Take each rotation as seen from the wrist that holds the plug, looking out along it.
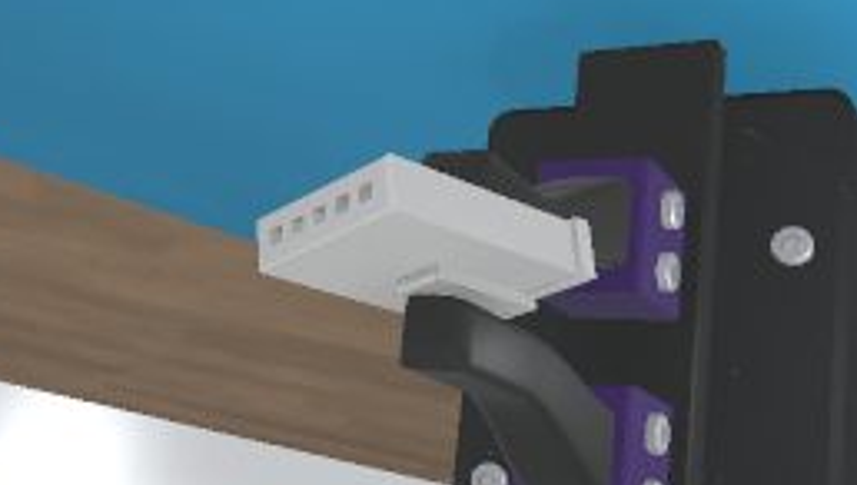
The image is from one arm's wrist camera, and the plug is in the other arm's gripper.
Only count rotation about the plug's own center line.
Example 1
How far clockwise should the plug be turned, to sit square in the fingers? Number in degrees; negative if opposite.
-14
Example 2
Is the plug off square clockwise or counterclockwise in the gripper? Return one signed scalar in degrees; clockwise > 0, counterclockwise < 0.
14
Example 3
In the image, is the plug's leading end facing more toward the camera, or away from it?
Toward
